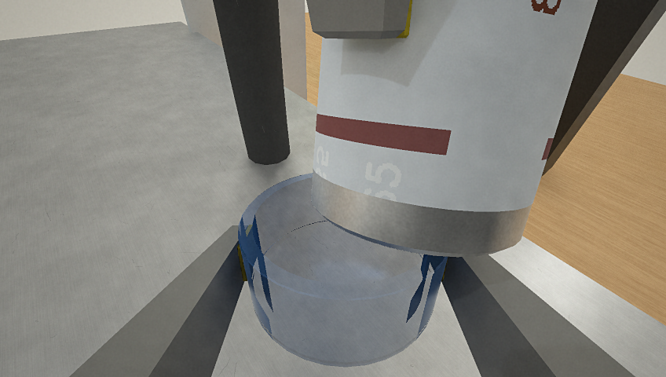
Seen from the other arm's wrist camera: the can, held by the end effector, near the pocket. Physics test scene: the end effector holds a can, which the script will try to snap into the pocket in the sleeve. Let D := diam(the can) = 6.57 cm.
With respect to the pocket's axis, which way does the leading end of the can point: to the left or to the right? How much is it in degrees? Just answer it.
left, 3°

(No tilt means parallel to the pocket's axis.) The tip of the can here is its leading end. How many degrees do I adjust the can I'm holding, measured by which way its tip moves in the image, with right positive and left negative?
3°

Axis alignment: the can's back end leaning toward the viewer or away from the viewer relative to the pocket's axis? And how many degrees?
away, 14°

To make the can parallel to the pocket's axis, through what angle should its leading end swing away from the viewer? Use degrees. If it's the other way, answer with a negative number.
14

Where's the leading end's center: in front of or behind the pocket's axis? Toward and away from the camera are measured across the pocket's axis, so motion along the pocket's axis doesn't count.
in front

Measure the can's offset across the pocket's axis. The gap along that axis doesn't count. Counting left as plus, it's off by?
-22 mm

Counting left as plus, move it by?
22 mm
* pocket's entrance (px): (343, 214)
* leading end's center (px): (407, 209)
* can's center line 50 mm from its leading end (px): (436, 46)
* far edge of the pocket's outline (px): (353, 174)
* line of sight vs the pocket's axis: 55°
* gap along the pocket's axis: 8 mm
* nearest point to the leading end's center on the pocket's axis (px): (344, 195)
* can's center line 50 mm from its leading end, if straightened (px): (434, 42)
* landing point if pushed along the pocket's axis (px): (404, 228)
